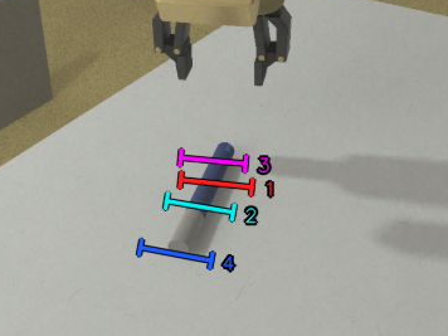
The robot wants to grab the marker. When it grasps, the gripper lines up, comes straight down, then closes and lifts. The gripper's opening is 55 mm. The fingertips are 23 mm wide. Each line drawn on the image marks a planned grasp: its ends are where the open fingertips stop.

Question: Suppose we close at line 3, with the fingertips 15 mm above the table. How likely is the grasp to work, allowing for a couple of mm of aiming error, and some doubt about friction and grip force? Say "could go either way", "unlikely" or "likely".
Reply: unlikely
